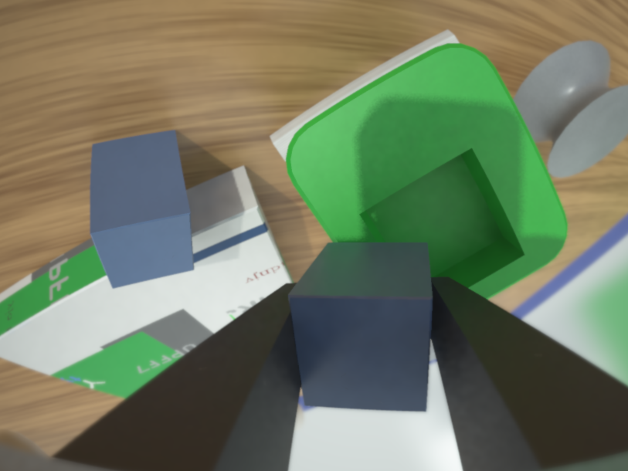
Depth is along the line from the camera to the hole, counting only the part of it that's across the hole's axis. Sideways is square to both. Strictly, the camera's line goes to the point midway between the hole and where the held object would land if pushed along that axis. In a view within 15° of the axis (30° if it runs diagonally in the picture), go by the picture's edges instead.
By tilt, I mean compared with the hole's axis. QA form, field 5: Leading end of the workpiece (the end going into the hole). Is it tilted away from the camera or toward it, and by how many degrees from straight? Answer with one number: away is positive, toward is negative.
3.2°
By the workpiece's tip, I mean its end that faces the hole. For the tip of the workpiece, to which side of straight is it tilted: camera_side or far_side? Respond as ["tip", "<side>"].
["tip", "far_side"]
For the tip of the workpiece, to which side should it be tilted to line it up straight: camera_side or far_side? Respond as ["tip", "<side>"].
["tip", "camera_side"]
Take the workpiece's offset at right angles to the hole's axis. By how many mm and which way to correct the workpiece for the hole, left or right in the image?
18.7 mm right
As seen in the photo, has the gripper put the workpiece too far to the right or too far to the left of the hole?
It has put it too far to the left.
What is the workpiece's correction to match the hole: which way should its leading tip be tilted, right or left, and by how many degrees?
Left, 7.0 degrees
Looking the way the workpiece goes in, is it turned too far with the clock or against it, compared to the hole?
With it
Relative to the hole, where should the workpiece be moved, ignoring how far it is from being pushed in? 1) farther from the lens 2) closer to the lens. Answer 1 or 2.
2
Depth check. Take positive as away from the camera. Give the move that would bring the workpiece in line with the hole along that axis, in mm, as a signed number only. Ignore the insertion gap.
-4.5
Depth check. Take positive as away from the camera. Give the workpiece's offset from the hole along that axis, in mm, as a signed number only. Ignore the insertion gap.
+4.5
